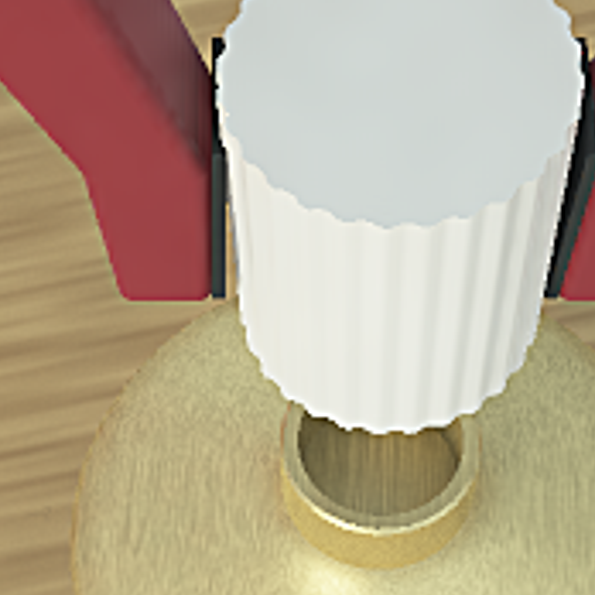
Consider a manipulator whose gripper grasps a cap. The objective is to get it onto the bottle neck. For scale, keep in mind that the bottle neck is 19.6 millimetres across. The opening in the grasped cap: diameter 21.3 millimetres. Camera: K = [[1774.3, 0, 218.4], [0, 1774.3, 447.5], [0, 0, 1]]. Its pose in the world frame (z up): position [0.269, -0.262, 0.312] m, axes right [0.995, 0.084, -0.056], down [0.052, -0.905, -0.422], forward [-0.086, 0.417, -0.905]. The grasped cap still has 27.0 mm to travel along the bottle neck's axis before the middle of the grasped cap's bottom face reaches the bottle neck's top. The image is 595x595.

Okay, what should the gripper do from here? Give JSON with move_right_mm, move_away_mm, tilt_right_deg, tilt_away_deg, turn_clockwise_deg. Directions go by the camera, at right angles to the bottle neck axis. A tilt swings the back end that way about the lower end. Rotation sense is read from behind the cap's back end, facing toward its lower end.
{"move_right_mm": 0.0, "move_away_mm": -0.1, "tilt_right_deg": 0, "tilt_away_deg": 0, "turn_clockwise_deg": 0}
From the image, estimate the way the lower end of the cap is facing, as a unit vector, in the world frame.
[0.01, 0.00, -1.00]
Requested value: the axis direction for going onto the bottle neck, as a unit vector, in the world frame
[0.00, 0.00, -1.00]
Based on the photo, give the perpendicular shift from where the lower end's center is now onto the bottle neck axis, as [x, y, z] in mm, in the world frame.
[0.0, -0.1, 0.0]
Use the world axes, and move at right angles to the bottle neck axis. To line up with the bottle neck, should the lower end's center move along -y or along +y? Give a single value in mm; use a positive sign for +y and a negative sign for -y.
-0.1
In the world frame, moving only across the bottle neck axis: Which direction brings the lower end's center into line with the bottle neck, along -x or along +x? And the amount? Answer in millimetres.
0.0 mm
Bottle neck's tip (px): (380, 439)
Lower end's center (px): (388, 300)
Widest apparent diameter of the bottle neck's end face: 202 px
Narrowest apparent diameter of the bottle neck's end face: 181 px
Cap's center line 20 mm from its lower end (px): (394, 164)
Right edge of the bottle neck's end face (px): (482, 445)
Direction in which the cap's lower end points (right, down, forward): [0.07, 0.42, 0.90]
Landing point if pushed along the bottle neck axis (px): (380, 438)
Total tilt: 0°
